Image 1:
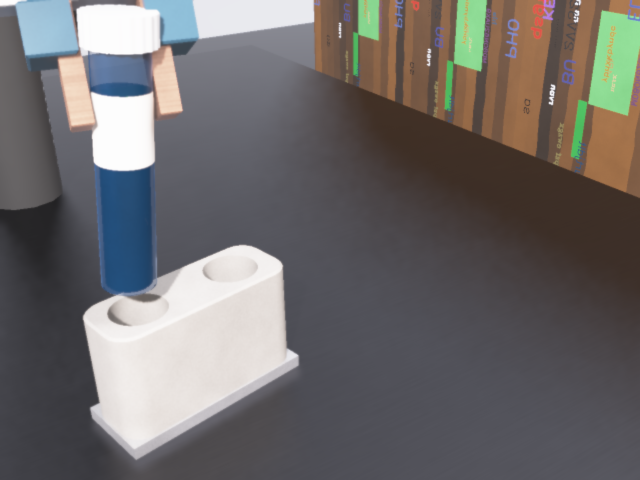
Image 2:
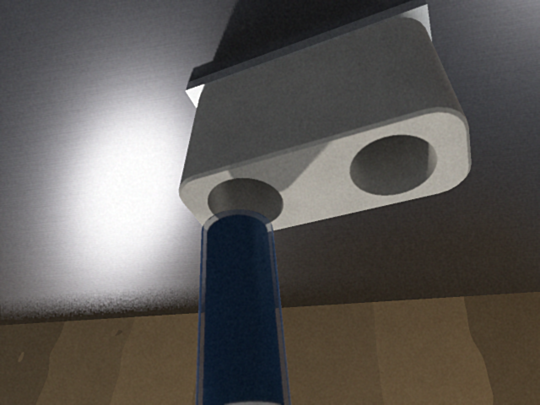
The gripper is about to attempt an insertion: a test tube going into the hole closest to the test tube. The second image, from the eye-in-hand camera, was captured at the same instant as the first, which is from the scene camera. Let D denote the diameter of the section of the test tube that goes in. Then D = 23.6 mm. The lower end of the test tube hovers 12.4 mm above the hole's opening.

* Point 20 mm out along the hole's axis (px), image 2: [241, 251]
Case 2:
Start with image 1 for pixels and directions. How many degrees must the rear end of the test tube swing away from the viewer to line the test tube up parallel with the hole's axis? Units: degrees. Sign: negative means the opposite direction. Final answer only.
-1
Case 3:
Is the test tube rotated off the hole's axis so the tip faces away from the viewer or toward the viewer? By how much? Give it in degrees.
Toward, 1°
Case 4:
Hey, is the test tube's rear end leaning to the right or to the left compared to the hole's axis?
Right
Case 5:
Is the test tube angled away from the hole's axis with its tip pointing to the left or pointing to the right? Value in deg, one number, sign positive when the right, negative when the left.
-6
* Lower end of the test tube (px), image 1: [129, 284]
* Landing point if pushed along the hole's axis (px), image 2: [239, 201]
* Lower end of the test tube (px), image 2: [237, 229]
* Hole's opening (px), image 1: [138, 309]
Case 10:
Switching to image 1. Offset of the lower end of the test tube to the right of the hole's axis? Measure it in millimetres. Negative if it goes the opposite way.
-2.0
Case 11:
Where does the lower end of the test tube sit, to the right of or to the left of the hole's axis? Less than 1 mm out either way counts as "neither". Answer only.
Left
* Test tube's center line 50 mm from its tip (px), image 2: [242, 386]
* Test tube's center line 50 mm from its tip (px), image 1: [125, 176]
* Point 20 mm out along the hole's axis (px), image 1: [132, 269]
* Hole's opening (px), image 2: [245, 204]
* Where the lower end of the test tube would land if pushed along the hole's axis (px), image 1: [133, 308]
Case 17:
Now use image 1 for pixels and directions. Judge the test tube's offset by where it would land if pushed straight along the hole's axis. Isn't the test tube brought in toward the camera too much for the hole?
No
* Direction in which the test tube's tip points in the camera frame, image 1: [-0.07, 0.90, 0.42]
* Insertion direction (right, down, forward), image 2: [0.03, -0.76, 0.65]
